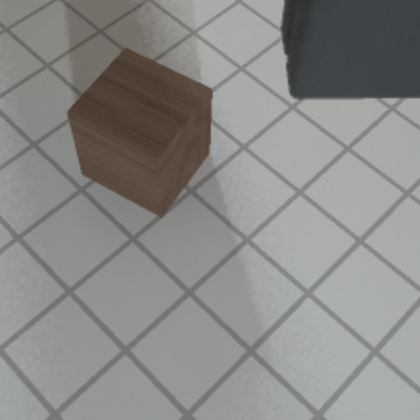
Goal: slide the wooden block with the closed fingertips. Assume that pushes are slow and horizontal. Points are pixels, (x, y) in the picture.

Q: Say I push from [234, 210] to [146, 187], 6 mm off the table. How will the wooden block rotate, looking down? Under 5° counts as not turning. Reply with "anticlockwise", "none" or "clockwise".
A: clockwise
